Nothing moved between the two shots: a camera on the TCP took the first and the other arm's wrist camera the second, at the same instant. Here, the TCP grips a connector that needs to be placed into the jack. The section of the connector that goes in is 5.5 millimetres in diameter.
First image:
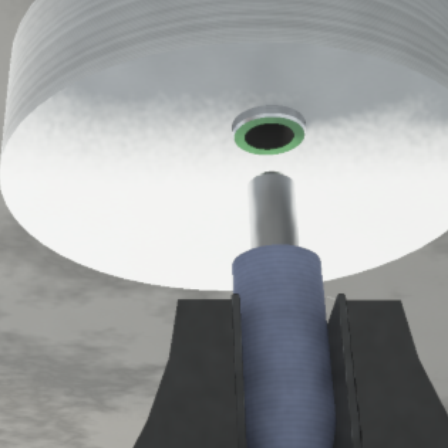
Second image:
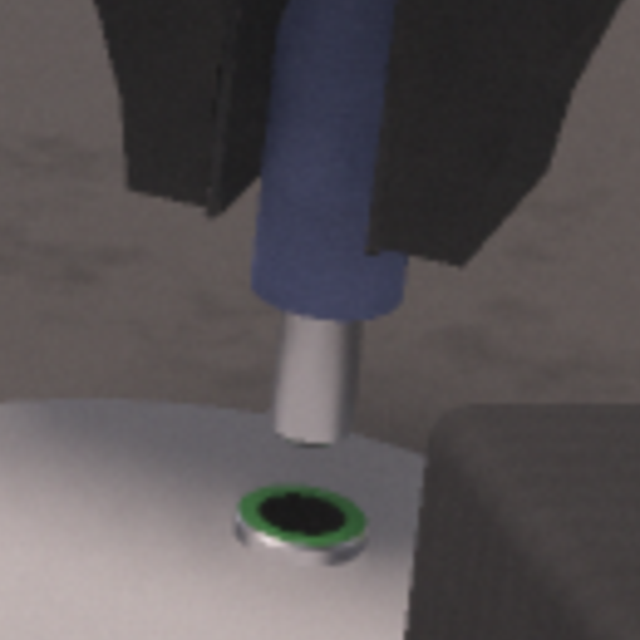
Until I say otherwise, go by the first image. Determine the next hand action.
It's lined up and straight, so slide it straight in.

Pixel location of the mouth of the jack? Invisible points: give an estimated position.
x=269, y=136

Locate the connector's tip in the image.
x=270, y=179

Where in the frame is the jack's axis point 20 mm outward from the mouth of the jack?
x=279, y=288

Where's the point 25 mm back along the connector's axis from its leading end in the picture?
x=284, y=386

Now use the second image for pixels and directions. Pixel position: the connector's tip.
x=308, y=434

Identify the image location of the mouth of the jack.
x=302, y=514

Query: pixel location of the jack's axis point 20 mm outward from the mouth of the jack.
x=333, y=250

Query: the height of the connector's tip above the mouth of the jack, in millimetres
6.1 mm

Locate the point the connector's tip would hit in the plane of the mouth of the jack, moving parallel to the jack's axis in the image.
x=299, y=513

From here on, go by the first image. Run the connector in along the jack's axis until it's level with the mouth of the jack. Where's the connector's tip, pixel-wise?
x=267, y=135

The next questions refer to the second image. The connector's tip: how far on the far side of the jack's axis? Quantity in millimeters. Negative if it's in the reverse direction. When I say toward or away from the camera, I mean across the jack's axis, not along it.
0.2
